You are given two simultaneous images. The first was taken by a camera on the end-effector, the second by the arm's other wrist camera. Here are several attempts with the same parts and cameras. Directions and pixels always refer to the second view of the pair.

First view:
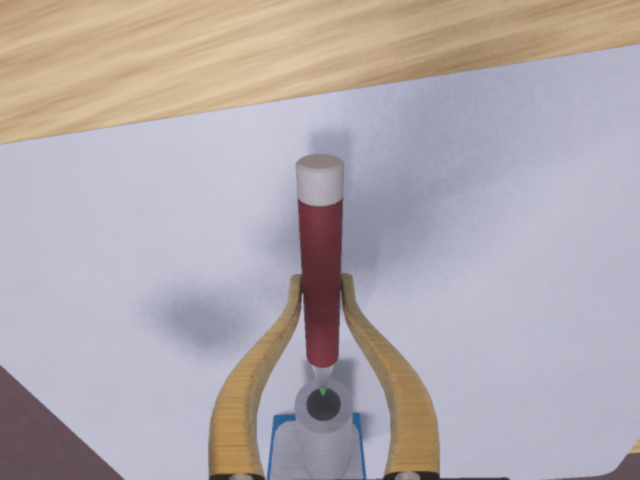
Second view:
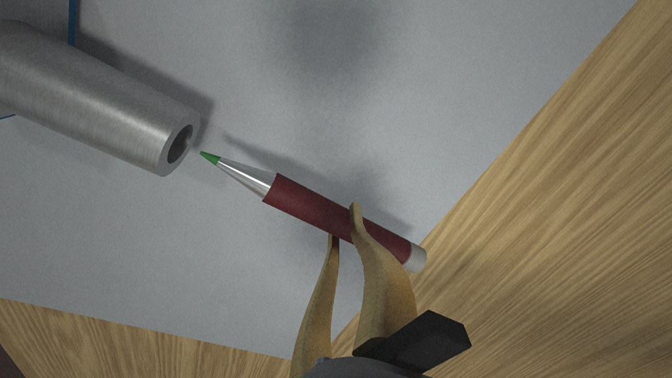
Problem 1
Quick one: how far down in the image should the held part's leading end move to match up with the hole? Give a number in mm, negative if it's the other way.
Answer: 0.4
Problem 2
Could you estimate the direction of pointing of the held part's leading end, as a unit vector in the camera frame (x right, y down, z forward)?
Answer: [-0.84, -0.46, -0.30]

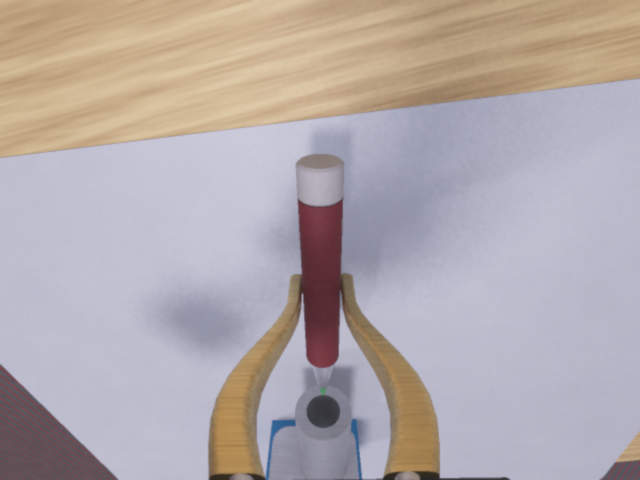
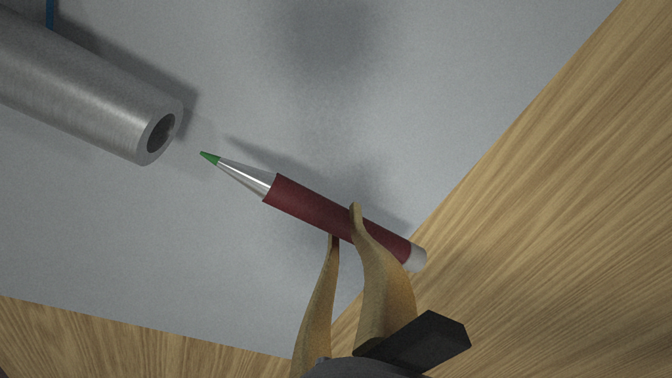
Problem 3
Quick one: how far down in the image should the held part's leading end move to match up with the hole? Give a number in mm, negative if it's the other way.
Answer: 0.0
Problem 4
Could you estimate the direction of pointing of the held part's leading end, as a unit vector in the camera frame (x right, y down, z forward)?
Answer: [-0.84, -0.46, -0.30]
